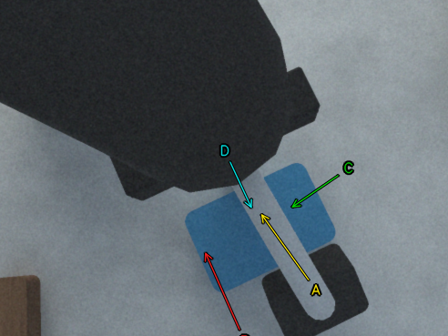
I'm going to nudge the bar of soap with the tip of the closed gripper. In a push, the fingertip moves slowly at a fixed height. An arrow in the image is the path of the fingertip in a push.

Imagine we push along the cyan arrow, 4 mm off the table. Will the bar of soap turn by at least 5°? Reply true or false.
false

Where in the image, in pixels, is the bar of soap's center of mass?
[260, 227]

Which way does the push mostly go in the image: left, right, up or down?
down

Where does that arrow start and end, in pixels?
From [230, 161] to [251, 207]
